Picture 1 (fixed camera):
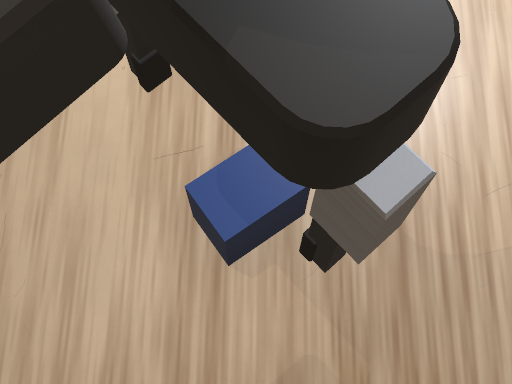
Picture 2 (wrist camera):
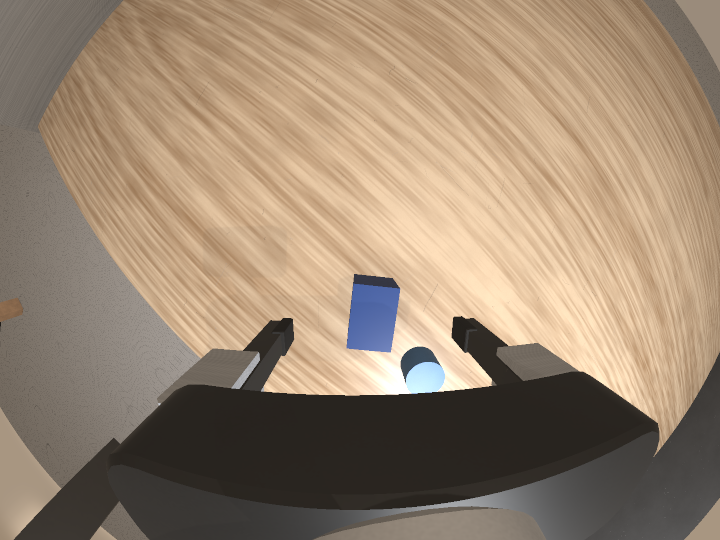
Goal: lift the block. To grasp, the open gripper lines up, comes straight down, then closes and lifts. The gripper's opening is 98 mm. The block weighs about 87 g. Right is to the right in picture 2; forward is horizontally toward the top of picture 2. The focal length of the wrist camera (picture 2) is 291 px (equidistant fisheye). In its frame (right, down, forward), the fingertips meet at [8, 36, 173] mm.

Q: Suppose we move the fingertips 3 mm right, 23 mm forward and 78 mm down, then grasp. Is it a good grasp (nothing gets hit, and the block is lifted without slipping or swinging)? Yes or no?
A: No

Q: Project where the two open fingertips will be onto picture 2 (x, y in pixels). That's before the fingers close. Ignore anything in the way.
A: [314, 272] and [428, 272]

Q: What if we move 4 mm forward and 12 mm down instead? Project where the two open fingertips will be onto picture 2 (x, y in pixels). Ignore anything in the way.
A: [297, 316] and [446, 315]

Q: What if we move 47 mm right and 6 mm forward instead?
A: [370, 319] and [516, 314]
